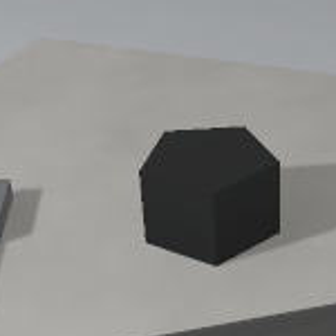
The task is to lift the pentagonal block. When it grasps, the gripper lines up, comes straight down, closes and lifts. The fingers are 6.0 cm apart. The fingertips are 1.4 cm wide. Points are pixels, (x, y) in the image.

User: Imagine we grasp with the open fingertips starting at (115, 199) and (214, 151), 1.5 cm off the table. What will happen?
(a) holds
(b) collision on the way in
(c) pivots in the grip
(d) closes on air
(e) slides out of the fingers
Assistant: e
